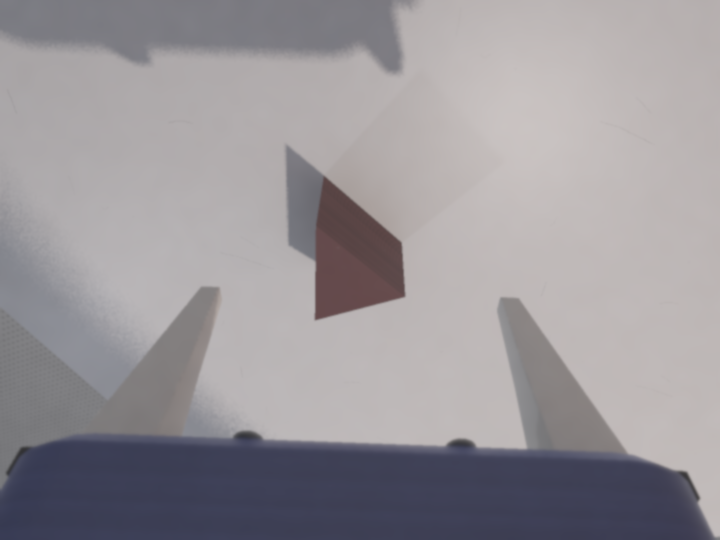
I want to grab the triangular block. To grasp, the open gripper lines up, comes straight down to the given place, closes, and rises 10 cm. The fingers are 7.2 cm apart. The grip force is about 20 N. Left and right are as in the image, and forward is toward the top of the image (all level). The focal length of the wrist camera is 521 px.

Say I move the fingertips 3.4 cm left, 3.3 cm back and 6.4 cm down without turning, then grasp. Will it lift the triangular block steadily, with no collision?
No.
